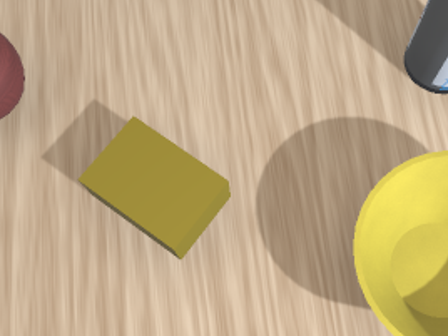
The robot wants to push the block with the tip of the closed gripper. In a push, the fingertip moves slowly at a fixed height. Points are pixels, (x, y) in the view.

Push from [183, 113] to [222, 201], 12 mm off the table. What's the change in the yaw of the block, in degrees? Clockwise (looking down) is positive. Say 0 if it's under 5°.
25

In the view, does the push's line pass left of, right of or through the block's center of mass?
Right of it

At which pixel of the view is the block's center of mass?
[157, 188]
